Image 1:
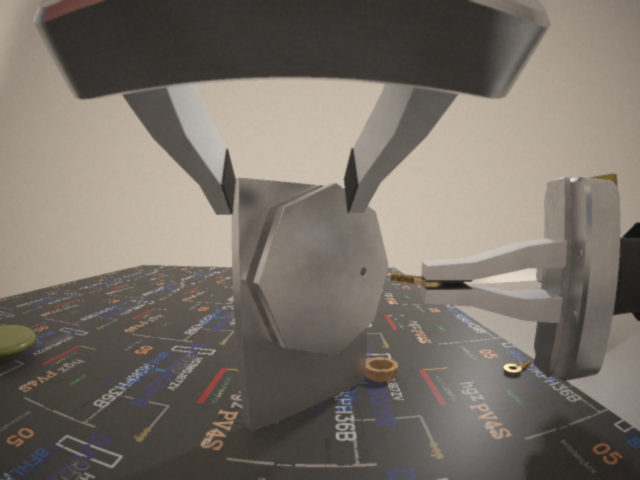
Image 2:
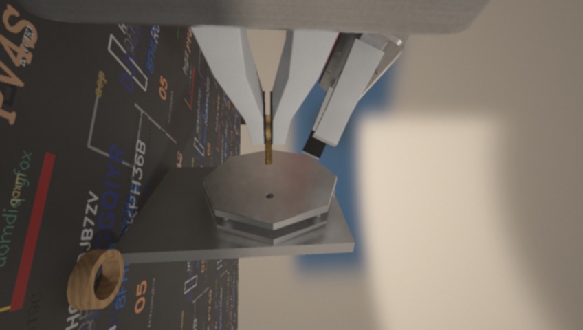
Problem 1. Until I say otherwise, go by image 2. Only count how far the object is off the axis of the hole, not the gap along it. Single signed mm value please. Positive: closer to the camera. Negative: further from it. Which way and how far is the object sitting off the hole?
-2.8
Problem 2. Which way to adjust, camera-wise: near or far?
Near.
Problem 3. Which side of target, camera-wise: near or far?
Far.
